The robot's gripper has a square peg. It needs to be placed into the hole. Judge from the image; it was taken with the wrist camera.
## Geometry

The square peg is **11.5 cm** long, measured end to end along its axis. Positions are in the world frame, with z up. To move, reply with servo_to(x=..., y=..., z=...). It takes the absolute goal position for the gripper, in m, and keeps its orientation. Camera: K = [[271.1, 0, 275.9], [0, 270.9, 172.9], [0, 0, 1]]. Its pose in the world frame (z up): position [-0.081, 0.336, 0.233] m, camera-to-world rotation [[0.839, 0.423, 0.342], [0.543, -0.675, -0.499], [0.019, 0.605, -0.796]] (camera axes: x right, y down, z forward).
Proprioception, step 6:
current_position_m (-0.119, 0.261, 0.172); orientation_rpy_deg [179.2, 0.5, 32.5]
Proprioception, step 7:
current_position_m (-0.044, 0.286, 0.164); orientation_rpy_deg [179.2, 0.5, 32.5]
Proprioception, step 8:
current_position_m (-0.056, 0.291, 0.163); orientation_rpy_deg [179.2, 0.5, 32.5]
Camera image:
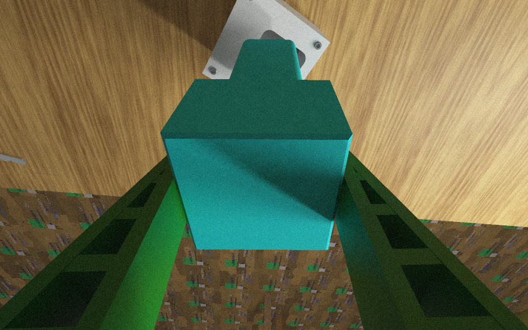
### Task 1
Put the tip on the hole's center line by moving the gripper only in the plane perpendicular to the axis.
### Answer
servo_to(x=-0.052, y=0.291, z=0.163)
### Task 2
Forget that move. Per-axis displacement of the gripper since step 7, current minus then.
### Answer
(-0.012, 0.005, -0.001)
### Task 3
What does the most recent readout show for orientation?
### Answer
[179.2, 0.5, 32.5]
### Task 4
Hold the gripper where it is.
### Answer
servo_to(x=-0.056, y=0.291, z=0.163)
